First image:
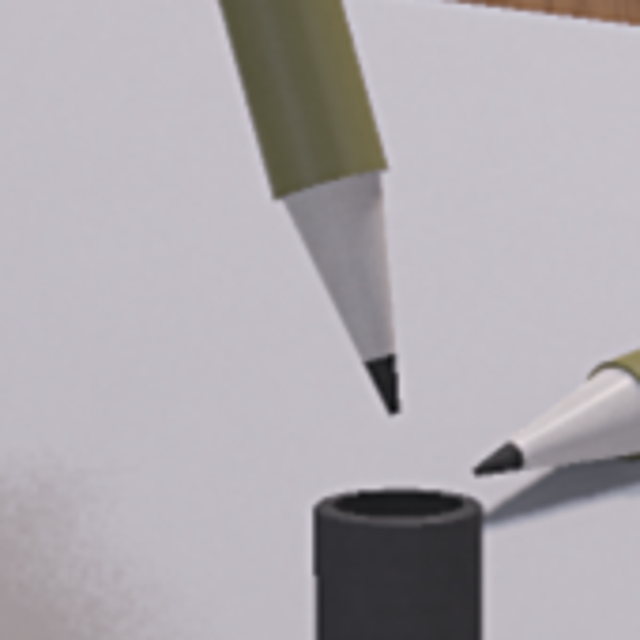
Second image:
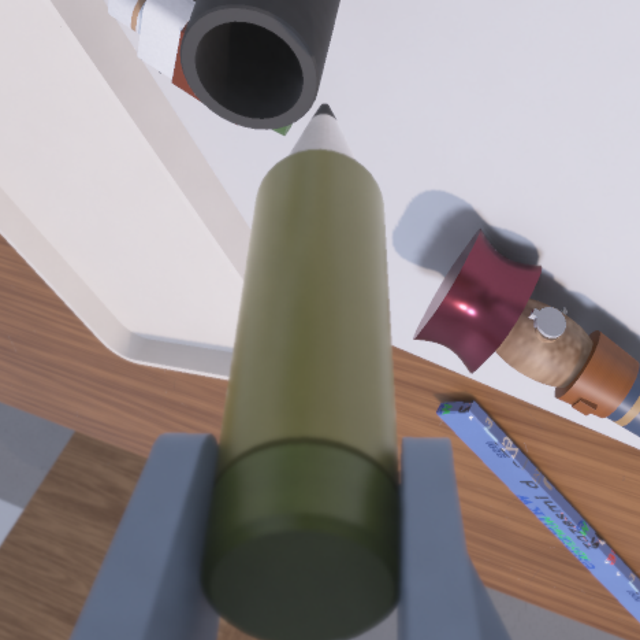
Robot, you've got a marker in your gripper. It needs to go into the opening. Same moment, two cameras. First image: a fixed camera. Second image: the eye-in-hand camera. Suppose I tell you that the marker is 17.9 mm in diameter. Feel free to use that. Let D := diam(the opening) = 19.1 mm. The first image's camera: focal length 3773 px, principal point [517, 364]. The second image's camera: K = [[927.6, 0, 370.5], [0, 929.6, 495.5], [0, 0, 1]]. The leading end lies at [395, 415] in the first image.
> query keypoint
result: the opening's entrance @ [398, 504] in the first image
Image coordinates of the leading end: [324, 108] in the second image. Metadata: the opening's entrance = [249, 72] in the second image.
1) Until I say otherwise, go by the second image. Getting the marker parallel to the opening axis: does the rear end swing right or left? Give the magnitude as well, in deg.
Left, 3°
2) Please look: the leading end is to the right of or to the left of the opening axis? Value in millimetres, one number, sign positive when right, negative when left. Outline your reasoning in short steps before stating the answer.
Leading end at [324, 108], opening at [249, 72]
Gap along the axis ≈ 10.2 mm
Pushed straight in, it lands at [334, 68]
Its miss has a component of 81.1 px right
Scale that way ≈ 5.95 px/mm
Offset = 81.1 / 5.95 = 13.6 mm
Answer: 13.6
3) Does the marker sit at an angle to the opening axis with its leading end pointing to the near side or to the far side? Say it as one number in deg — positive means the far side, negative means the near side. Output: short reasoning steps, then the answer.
If it were straight, the marker would be seen about 40° from end-on
It's seen about 22° from end-on
Its rear end leans 40 - 22 = 18° to the near side, so its leading end points to the far side
Answer: 18
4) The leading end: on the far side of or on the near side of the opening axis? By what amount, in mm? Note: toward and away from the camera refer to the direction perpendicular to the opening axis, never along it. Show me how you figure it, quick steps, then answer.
The second image: leading end at [324, 108], opening at [249, 72]
The first image: leading end at [395, 415], opening at [398, 504]
Let g be the gap along the axis, d the offset away from the second image's camera, and s the offset to the right in the second image
s ≈ 13.6 mm
In the second image it looks 0.7 mm out along the axis: 0.64 g + 0.77 d - 0.05 s = 0.7
In the first image it looks 13.1 mm out along the axis: 0.98 g - 0.08 d + 0.18 s = 13.1
Solving: g = 10.3 mm, d = -6.8 mm
Answer: Near side, 6.8 mm
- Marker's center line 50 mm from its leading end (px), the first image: [303, 87]
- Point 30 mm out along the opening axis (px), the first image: [397, 297]
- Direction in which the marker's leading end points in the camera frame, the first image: [0.27, 0.96, -0.01]
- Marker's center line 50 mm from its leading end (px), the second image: [317, 269]
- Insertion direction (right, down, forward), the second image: [0.14, -0.87, 0.48]
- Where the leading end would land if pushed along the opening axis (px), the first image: [395, 483]
